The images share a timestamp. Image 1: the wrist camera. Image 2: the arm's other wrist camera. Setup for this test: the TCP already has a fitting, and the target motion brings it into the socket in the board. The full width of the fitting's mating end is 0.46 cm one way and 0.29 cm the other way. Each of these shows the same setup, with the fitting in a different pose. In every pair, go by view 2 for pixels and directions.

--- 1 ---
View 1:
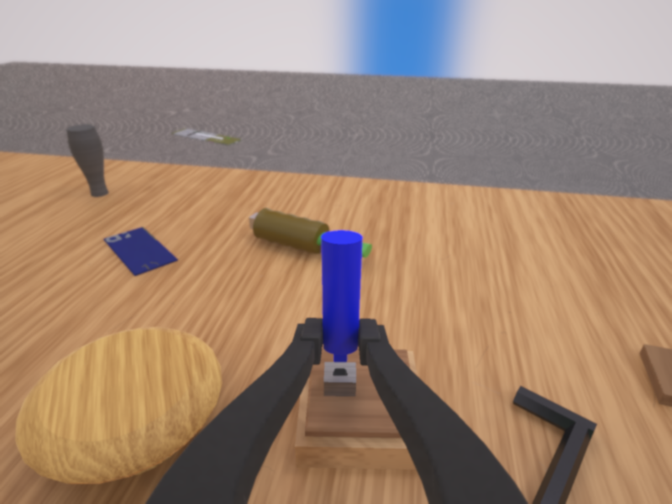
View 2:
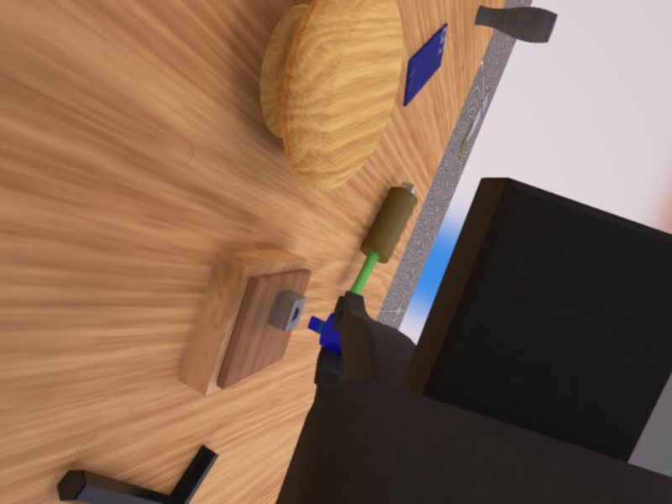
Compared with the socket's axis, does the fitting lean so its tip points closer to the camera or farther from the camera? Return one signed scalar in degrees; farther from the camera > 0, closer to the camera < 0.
0
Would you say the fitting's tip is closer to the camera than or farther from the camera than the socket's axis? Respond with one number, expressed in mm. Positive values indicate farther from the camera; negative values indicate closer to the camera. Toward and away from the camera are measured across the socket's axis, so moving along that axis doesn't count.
0.0
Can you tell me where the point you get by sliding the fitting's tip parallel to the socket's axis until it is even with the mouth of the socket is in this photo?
(296, 314)

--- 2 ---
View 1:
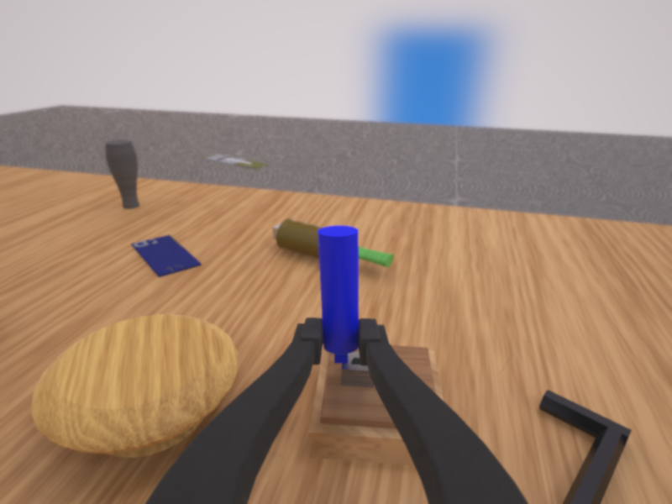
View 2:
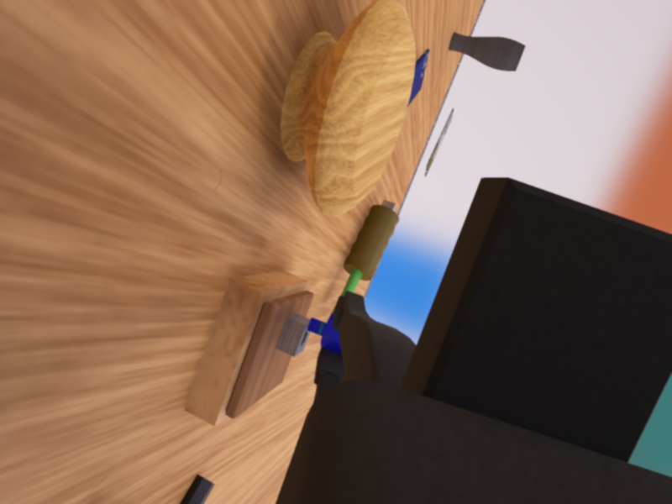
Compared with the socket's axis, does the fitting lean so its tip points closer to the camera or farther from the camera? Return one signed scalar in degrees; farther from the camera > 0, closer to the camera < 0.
+1
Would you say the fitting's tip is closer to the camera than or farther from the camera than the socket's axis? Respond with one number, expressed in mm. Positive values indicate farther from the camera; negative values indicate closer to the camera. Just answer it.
-2.3
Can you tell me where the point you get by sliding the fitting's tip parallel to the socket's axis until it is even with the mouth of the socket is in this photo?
(309, 322)

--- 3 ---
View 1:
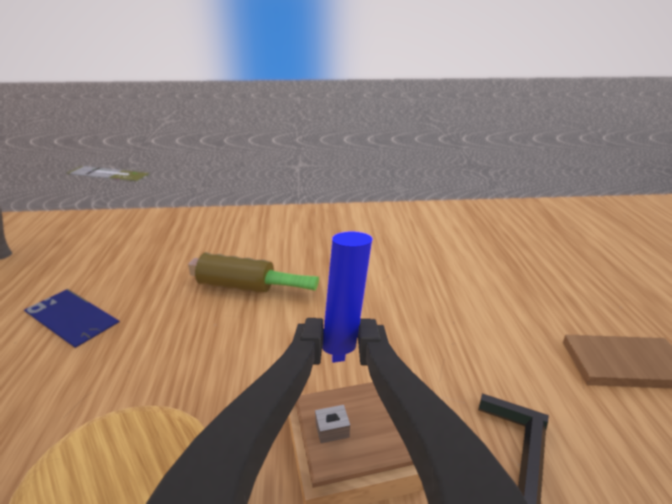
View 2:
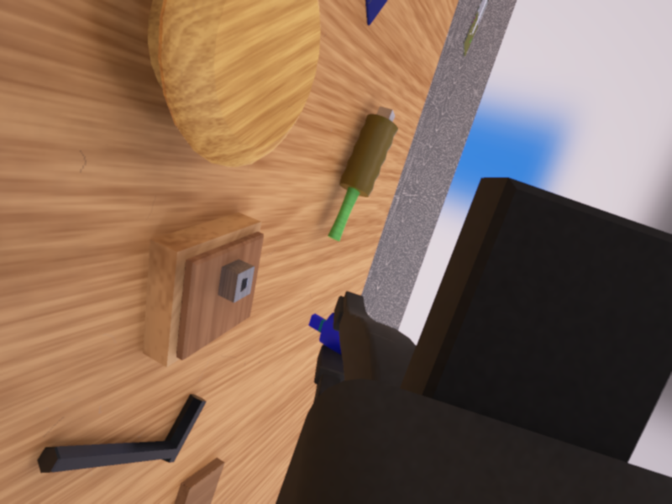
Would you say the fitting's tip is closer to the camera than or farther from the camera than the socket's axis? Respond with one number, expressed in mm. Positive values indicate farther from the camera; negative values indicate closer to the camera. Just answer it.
+3.0
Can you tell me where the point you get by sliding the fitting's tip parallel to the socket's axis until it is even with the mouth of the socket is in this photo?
(247, 288)
